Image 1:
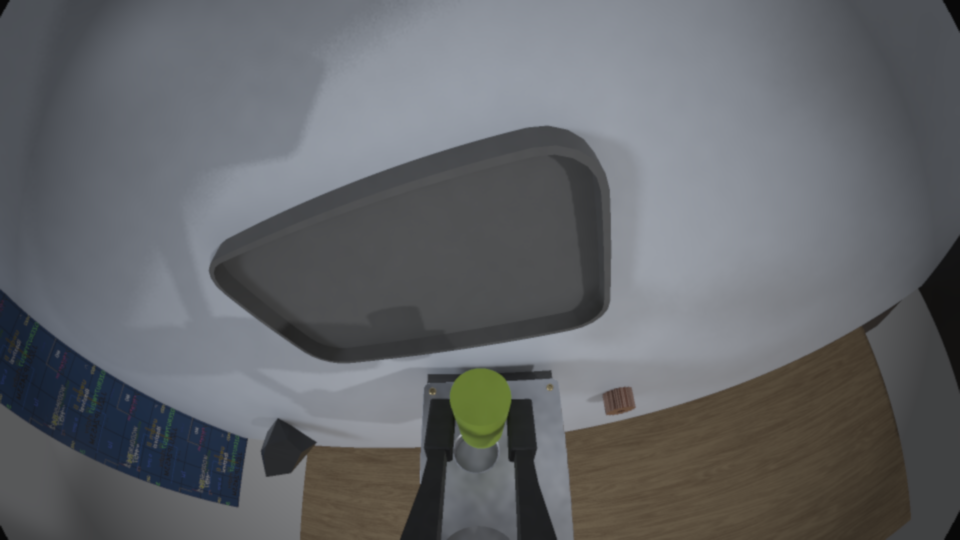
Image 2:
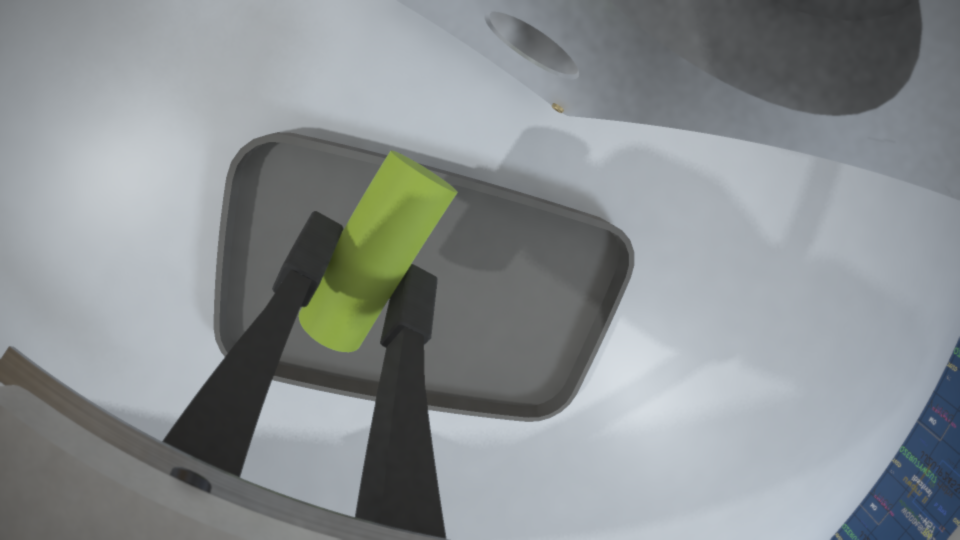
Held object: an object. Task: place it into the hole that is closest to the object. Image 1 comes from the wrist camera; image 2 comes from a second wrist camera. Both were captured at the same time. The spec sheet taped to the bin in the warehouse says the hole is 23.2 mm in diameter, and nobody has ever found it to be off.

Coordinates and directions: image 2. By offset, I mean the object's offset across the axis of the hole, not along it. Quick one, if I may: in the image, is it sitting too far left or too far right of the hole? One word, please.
left
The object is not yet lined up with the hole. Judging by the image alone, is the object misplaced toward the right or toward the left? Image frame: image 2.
Toward the left
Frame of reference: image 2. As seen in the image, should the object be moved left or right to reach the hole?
Right
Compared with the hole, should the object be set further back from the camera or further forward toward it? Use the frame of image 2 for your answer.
Further forward
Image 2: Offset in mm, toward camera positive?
-5 mm
